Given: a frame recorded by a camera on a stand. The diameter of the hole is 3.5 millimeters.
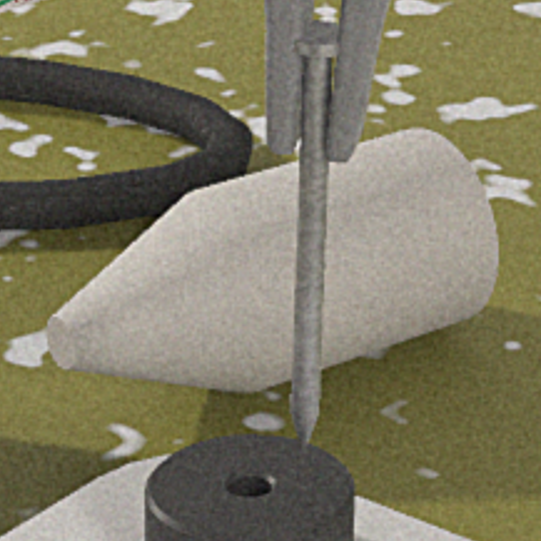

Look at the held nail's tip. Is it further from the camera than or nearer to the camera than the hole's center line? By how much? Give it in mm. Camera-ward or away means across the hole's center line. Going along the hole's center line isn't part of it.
1.6 mm further
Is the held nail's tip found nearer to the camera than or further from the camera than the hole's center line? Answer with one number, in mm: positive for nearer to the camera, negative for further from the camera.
-1.6
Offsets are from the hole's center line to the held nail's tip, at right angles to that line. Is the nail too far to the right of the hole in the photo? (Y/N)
Y
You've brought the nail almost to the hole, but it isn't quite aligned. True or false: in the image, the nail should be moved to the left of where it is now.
True
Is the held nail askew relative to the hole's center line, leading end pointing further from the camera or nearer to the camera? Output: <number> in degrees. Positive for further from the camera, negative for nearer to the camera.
0
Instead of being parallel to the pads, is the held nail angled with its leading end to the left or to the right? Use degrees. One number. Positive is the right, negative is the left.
3
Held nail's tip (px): [303, 449]
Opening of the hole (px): [250, 484]
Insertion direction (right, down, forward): [-0.04, 0.94, 0.34]
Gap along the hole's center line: 2.2 mm
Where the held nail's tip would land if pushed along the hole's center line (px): [303, 473]
